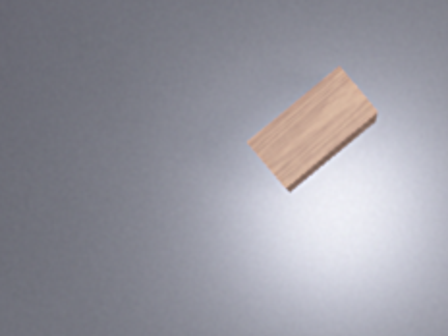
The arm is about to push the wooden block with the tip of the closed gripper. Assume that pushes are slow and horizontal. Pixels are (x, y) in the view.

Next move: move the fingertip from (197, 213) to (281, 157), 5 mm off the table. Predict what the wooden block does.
It slides along with almost no turn.

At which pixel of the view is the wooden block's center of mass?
(313, 131)

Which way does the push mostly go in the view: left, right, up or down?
right
